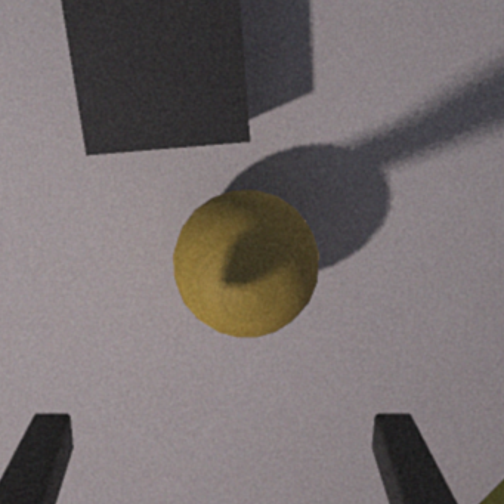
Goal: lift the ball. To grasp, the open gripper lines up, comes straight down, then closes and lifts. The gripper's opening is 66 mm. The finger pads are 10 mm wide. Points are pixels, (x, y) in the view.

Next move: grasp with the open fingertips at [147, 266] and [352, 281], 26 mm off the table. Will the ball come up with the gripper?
Yes
